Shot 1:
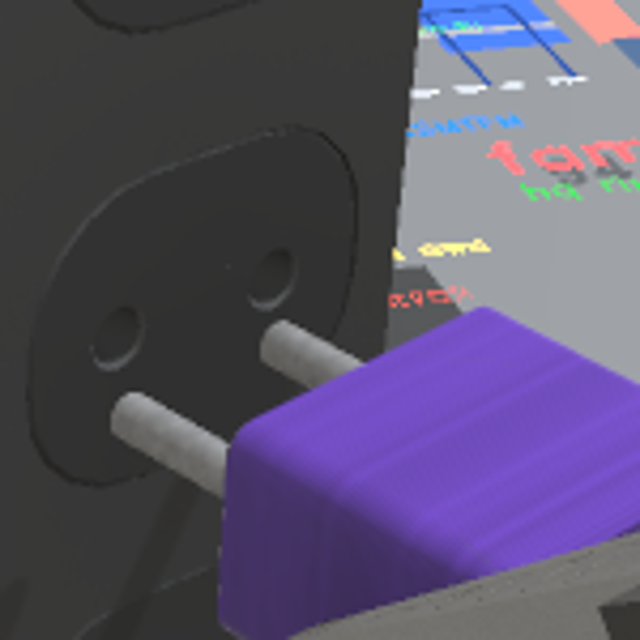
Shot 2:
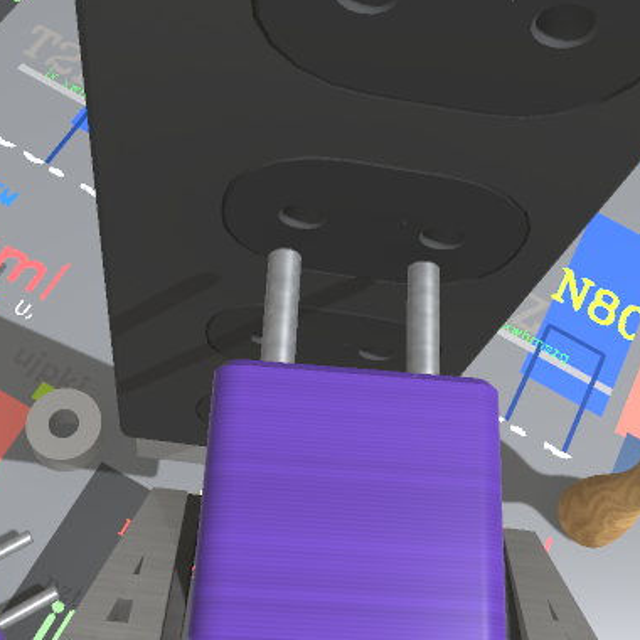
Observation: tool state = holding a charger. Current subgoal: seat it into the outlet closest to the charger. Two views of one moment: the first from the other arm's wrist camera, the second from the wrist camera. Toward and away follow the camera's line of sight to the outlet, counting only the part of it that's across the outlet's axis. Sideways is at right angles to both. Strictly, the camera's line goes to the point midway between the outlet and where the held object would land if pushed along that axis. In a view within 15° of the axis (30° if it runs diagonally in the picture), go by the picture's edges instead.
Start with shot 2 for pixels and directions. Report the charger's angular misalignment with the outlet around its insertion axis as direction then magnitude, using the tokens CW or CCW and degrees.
CCW 2
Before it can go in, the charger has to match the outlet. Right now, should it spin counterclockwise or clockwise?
clockwise
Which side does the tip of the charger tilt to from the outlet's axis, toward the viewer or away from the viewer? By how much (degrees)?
0°
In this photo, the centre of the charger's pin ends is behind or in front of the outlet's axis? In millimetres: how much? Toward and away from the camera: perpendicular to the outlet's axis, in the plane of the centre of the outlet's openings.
Behind, 5.4 mm
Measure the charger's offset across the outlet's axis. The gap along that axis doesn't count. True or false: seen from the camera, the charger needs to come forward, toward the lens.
True
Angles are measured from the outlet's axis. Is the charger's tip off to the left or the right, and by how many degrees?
The left, 3°
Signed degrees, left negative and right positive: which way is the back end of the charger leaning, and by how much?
+3°
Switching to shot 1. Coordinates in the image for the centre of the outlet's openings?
(198, 307)
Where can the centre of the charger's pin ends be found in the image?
(199, 375)
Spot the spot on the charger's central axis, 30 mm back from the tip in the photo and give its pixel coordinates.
(444, 513)
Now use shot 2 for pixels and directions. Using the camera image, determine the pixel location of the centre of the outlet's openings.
(373, 228)
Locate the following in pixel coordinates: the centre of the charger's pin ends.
(354, 259)
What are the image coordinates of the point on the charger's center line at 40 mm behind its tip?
(343, 564)
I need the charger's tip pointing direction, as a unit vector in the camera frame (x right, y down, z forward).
[0.04, -0.89, 0.45]
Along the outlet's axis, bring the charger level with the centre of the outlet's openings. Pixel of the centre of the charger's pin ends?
(356, 245)
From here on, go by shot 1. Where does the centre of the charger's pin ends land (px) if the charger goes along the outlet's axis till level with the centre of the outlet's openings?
(183, 365)
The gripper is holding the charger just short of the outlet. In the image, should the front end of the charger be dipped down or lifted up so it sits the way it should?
up
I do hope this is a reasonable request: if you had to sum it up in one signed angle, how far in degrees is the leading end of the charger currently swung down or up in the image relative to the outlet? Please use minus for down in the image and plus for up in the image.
-2°
